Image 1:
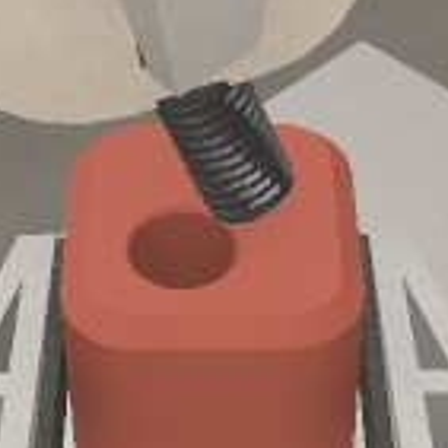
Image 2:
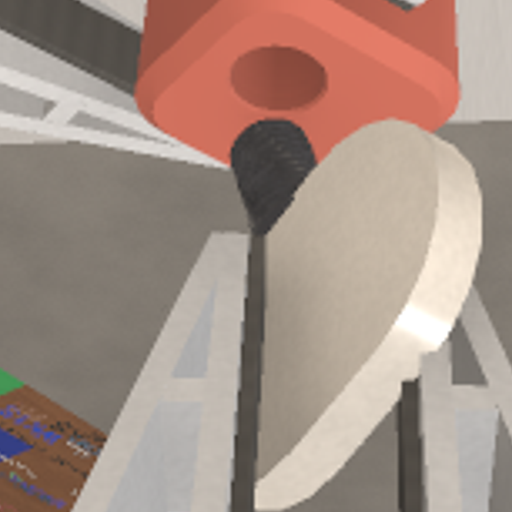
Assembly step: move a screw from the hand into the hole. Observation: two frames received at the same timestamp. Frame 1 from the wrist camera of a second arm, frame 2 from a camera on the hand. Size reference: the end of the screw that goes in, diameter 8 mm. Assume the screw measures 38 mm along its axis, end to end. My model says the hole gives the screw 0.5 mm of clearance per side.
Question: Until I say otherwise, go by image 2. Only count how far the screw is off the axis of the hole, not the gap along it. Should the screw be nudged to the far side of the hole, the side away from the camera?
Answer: No

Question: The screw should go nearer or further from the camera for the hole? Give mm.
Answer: Nearer, 7 mm.

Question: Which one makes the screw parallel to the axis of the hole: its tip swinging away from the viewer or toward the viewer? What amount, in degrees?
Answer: 17° toward

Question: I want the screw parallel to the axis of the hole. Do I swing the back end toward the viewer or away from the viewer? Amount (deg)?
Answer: 17° away

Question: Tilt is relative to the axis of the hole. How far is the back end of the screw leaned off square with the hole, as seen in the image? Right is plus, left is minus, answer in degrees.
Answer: 12°

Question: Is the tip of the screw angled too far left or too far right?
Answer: Too far left

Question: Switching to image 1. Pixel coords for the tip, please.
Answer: [251, 190]

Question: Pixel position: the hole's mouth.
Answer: [182, 246]

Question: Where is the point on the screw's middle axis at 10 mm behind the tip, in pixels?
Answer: [207, 104]

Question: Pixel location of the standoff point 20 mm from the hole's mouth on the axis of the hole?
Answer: [178, 57]

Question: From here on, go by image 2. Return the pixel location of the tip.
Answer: [269, 151]

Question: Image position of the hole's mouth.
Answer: [277, 81]

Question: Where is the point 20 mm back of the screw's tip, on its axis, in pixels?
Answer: [312, 275]

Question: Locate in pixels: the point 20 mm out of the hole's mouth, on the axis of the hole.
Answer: [268, 251]

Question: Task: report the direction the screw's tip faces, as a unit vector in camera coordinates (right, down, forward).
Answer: [-0.18, -0.47, 0.86]

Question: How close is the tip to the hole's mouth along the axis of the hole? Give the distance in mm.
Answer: 3 mm

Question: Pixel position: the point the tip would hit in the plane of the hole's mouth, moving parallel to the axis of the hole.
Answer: [271, 128]

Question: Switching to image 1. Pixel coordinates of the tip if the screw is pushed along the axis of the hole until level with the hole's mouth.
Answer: [251, 216]

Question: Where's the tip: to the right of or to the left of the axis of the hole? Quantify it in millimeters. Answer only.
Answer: 6 mm right

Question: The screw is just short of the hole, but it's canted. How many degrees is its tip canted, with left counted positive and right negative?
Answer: -21°

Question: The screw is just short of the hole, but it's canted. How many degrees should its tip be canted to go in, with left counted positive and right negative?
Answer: +21°
